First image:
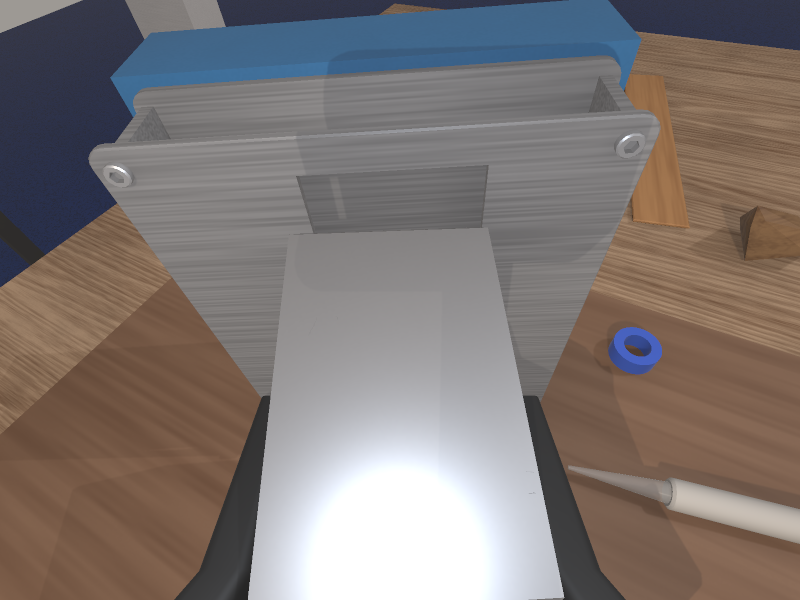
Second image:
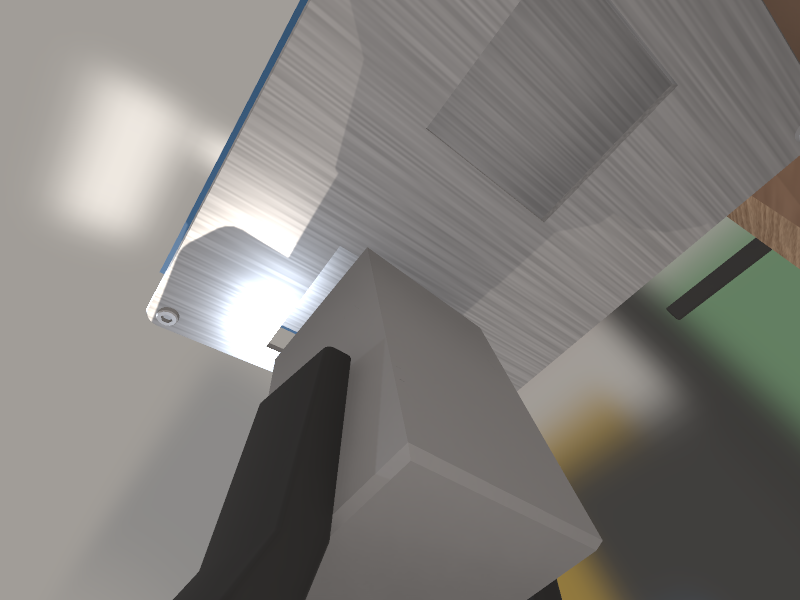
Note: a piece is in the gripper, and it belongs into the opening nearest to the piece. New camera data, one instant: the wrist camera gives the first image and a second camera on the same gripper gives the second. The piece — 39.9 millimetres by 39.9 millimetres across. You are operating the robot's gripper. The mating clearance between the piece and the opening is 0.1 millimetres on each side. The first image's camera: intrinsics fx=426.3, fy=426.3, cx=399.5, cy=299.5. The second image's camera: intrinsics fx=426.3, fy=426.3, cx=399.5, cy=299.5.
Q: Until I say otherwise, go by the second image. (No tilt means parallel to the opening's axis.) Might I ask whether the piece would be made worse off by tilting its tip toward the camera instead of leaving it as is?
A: No
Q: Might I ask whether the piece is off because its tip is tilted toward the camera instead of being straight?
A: No
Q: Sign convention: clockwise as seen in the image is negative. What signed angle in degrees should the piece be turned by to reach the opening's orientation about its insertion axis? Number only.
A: 4
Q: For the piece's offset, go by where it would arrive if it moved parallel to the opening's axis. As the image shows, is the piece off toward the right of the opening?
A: Yes
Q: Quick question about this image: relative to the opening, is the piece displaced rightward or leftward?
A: It's displaced rightward.
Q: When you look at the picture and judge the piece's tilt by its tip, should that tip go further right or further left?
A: The tip should go further right.
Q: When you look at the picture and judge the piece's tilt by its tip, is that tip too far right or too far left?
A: The tip is too far left.
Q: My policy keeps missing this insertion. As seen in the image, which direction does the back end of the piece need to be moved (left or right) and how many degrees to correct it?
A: Left, 2 degrees
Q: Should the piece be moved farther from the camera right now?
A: Yes
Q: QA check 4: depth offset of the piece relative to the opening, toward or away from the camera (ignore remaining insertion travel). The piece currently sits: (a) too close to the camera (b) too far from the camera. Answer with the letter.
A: a
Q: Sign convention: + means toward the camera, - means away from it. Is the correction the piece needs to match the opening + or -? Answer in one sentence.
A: The correction is -.
